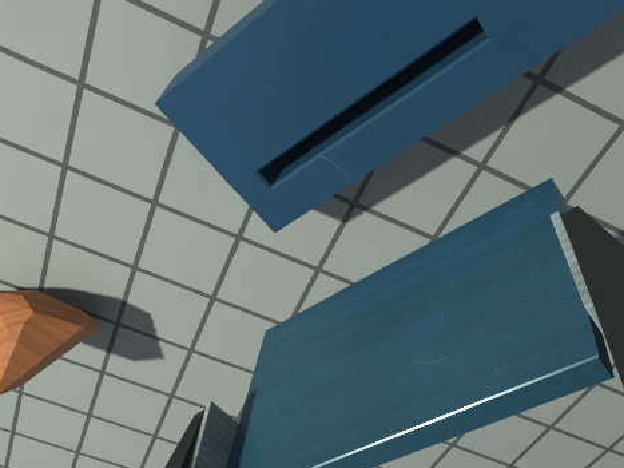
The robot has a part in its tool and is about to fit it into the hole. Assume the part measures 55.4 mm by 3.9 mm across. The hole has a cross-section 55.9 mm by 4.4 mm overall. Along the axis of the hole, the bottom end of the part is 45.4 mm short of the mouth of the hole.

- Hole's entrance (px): [364, 111]
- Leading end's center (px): [398, 270]
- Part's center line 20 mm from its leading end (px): [393, 354]
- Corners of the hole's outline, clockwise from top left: [258, 172], [477, 19], [488, 38], [271, 187]
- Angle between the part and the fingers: 4°
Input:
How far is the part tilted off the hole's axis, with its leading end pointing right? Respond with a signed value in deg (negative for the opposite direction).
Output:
2
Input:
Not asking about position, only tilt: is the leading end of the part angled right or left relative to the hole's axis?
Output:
Right
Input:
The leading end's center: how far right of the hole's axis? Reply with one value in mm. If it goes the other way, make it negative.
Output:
7.9
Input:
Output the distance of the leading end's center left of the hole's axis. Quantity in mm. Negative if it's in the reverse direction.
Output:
-7.9
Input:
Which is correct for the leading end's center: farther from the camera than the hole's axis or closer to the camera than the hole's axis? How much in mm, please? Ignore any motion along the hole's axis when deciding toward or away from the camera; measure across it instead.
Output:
7.7 mm farther
